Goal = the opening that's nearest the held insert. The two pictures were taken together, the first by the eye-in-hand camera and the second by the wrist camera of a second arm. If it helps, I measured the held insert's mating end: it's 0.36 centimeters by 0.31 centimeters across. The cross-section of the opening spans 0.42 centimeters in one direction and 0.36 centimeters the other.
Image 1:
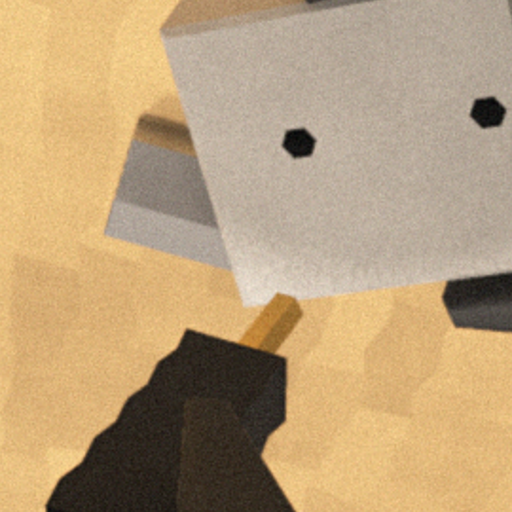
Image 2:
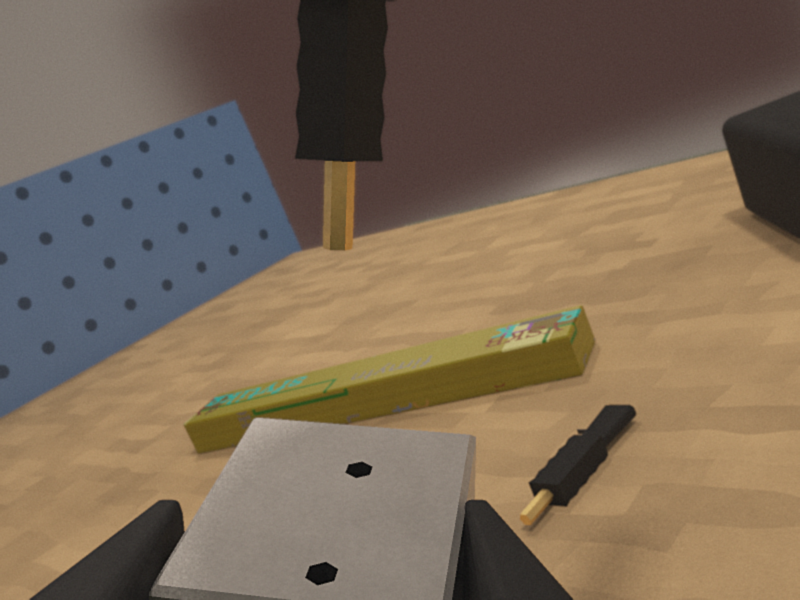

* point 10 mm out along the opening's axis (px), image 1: [281, 184]
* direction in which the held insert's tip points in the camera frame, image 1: [0.42, -0.36, 0.83]
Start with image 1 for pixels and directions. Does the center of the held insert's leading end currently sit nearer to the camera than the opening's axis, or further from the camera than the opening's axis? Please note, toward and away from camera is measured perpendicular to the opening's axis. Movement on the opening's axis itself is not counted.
nearer
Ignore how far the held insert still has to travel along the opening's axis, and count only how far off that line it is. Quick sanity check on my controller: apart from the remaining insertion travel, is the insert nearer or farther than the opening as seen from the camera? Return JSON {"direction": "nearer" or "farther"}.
{"direction": "nearer"}
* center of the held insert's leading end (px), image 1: [286, 308]
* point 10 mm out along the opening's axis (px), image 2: [356, 409]
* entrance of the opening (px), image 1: [298, 143]
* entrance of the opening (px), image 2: [359, 469]
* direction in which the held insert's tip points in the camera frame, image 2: [-0.04, 0.98, 0.19]
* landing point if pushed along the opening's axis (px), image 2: [348, 493]
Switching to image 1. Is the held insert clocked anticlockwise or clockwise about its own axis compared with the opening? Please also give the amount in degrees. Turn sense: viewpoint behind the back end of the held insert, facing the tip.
17 degrees clockwise
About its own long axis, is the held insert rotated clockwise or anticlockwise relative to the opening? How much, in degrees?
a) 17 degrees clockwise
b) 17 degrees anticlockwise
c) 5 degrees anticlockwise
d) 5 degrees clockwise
a
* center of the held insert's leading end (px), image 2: [337, 248]
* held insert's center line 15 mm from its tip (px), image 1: [213, 404]
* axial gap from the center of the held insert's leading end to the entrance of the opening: 35.9 mm
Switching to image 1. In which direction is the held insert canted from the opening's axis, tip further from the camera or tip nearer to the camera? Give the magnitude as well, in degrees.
6 degrees nearer
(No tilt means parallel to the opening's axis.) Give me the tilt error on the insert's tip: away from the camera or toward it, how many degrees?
Toward the camera, 6°
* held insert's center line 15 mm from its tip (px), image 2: [341, 122]
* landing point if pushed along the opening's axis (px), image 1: [347, 137]
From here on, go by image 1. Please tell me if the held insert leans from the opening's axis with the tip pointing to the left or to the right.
right
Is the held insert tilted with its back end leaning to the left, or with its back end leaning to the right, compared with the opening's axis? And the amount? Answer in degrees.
11 degrees left
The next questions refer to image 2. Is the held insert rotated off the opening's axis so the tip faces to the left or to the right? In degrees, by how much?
4 degrees left
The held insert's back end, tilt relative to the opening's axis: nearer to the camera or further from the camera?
further
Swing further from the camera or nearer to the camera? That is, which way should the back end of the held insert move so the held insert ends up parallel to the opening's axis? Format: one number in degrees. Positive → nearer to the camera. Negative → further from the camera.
12
